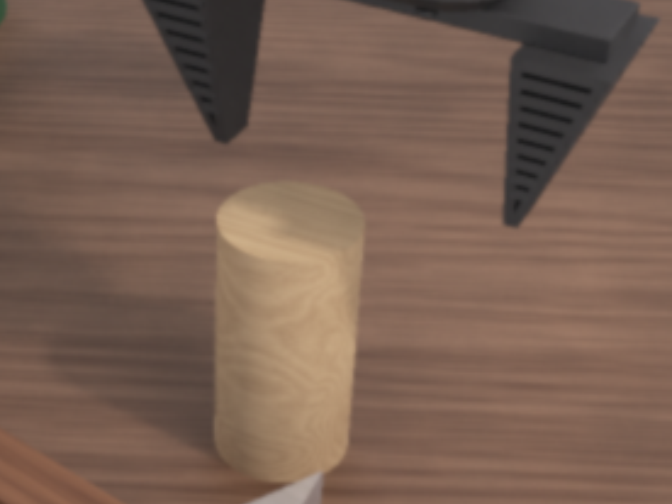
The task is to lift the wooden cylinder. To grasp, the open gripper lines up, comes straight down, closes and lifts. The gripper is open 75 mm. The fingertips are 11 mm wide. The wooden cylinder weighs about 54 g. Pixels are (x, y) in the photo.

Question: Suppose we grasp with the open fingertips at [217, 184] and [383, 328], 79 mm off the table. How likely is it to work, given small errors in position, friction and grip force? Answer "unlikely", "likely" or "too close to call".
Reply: unlikely
